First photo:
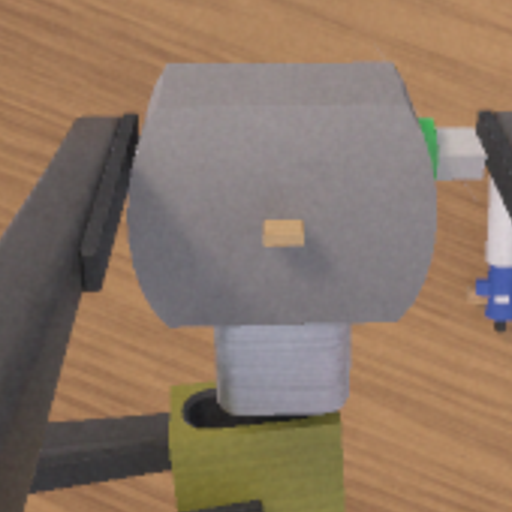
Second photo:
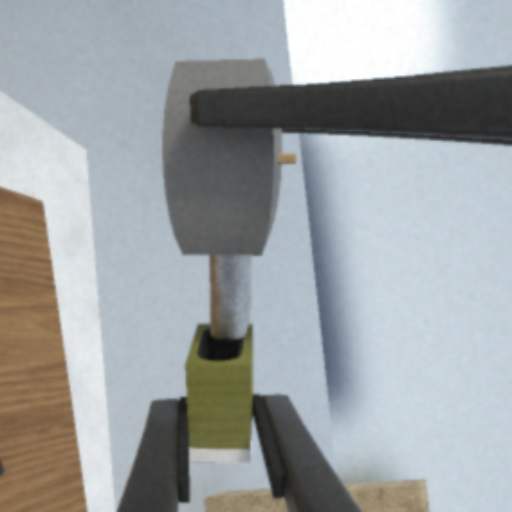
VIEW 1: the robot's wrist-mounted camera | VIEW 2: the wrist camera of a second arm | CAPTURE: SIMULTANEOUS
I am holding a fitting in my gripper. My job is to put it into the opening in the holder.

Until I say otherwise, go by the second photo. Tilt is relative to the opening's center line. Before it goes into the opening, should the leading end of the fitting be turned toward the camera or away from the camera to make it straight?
away

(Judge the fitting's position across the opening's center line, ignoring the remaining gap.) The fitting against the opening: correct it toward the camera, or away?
toward the camera

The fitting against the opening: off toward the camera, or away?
away

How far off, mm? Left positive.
-2 mm

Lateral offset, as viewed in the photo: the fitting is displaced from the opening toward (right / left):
Right
